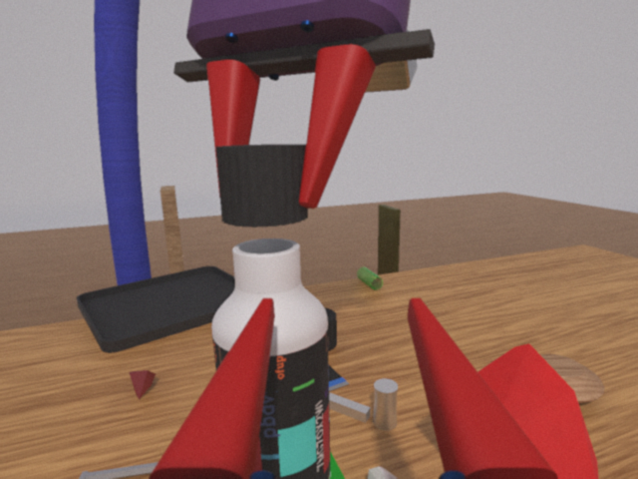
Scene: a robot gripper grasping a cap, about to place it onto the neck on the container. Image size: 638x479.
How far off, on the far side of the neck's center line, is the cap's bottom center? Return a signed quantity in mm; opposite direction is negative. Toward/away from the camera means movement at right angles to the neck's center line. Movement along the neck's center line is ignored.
0.4
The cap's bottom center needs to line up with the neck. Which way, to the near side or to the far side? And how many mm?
near side, 0.4 mm
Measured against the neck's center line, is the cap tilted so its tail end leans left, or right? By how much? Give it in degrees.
0°
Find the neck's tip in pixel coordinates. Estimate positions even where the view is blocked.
(266, 246)
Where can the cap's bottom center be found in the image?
(265, 217)
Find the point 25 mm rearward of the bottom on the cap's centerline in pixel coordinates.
(261, 154)
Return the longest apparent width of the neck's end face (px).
64 px
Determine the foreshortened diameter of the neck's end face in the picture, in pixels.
17 px
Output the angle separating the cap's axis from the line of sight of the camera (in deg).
79°
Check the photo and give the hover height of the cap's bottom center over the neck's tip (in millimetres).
11.7 mm
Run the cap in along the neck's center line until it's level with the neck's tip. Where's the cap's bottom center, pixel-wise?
(267, 245)
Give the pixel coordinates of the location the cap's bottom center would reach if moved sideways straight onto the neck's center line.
(264, 218)
